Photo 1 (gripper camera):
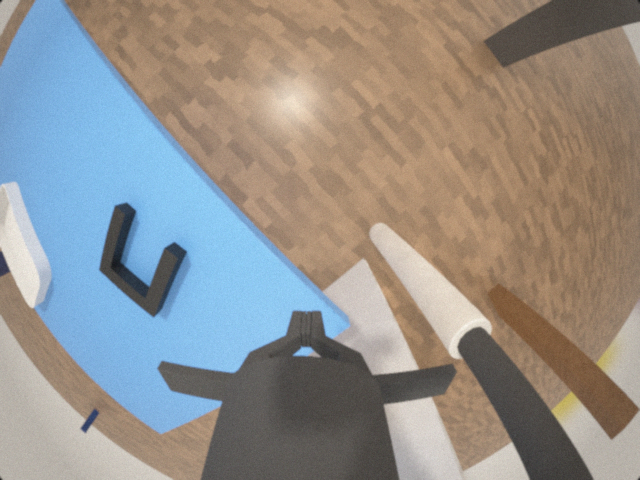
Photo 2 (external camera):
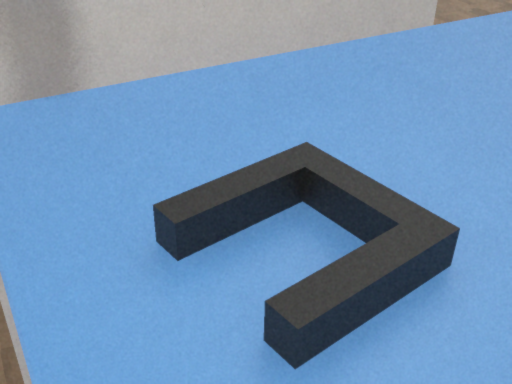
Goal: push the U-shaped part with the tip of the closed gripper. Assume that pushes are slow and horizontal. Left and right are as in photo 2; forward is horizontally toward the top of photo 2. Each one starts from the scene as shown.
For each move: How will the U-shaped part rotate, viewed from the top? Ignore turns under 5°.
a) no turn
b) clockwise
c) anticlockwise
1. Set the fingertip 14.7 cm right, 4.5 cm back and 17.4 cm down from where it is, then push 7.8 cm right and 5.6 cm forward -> b
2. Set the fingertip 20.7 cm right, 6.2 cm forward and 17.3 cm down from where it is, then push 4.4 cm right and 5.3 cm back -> a
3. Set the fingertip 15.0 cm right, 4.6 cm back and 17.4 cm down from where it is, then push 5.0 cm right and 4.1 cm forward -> b
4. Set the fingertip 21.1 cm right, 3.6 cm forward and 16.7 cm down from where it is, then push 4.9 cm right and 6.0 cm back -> c
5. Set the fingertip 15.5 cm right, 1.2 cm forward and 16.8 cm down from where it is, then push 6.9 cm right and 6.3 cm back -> c
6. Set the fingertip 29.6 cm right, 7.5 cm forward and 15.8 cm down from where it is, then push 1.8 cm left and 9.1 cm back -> c
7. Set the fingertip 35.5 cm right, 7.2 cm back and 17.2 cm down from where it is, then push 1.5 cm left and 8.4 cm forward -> c
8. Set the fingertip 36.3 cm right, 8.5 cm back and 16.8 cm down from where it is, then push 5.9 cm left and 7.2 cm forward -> c
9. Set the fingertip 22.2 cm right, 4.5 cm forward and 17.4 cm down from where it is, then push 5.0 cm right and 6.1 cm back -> a
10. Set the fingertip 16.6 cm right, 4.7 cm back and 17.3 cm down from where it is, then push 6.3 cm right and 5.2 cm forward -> b
